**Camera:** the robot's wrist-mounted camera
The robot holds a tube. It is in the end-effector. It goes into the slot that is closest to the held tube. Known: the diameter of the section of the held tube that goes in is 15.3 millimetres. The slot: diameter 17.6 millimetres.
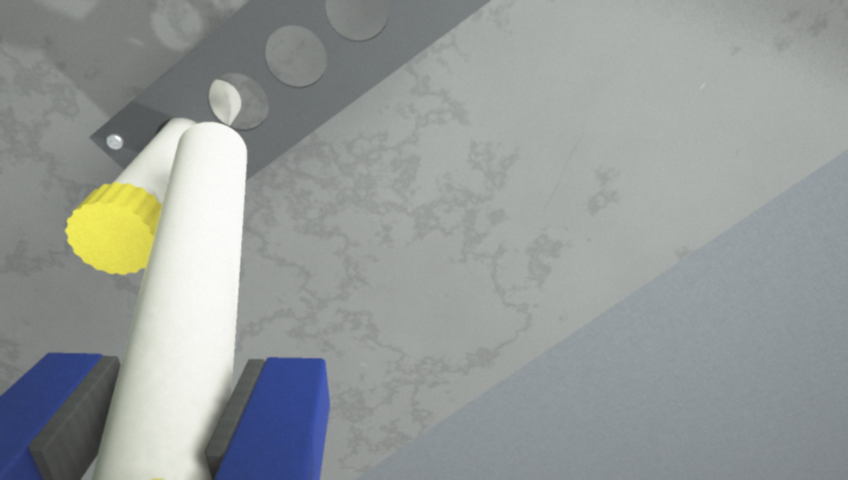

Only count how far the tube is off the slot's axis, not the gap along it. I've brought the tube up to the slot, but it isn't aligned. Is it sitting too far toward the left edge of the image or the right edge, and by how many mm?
The right edge, 3.4 mm
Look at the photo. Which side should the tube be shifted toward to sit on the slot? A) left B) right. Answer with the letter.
A
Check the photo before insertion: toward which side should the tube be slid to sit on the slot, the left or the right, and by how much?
The left, 3.4 mm
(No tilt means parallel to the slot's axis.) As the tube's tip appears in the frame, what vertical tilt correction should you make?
Tip tilted down
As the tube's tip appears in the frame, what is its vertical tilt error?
Tip tilted up
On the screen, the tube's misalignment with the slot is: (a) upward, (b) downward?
(a) upward
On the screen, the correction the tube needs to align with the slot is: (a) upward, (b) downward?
(b) downward
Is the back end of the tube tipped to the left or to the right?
right
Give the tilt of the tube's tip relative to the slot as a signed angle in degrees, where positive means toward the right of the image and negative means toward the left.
-8.9°
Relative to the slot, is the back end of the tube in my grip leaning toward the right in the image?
Yes
